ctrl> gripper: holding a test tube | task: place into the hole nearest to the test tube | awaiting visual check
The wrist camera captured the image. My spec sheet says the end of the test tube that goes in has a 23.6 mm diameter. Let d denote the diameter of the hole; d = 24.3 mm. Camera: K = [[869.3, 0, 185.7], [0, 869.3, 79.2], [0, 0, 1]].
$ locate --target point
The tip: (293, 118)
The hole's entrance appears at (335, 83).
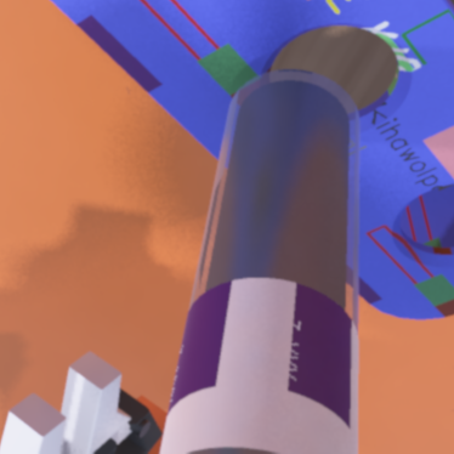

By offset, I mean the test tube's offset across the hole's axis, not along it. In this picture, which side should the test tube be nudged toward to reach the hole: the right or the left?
It should be nudged toward the right.
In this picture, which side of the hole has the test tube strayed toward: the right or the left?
It has strayed toward the left.
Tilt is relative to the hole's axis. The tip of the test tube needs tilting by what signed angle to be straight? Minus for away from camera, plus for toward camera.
+5°
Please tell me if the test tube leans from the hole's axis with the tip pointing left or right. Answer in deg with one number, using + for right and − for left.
7
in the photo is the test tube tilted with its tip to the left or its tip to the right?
right
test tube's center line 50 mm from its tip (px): (269, 350)
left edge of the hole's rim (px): (270, 92)
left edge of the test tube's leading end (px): (235, 121)
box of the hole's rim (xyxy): [270, 32, 400, 130]
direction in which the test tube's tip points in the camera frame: [0.16, -0.59, 0.79]
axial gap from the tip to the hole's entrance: 8.1 mm
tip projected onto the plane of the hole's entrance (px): (290, 89)
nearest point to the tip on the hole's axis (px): (340, 113)
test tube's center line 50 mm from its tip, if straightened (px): (320, 367)
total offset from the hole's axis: 8.4 mm
